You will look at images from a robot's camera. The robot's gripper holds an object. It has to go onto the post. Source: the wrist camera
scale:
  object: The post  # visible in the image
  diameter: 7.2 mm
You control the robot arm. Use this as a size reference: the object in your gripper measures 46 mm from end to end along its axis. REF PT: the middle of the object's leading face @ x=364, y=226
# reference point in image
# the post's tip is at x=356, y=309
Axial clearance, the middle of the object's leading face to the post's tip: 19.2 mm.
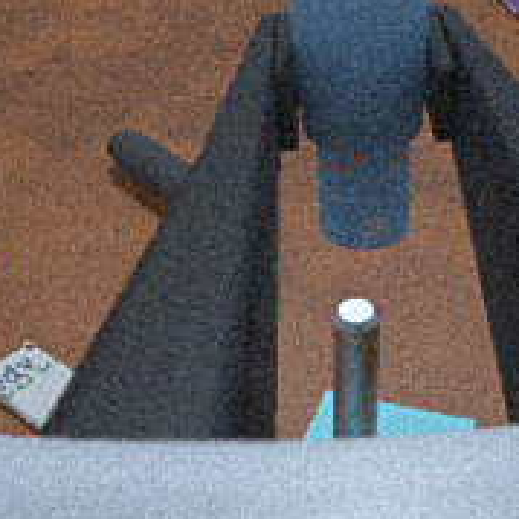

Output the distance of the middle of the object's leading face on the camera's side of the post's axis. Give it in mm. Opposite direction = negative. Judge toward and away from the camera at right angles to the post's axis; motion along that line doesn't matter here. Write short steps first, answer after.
Leading end at x=364, y=226, post at x=356, y=309
Gap along the axis ≈ 19.2 mm
Pushed straight on, it lands at x=363, y=325
Its miss has a component of 15.3 px towards the camera
Scale that way ≈ 4.81 px/mm
Offset = 15.3 / 4.81 = 3.2 mm
Answer: 3.2
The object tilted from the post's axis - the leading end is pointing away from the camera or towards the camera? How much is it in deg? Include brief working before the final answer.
If it were straight, the object would be seen about 49° from end-on
It's seen about 54° from end-on
Its rear end leans 54 - 49 = 5° away from the camera, so its leading end points towards the camera
Answer: 5° towards
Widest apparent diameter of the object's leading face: 90 px
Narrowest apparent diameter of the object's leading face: 52 px
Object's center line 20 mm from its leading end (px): x=361, y=95
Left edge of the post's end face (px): x=339, y=310
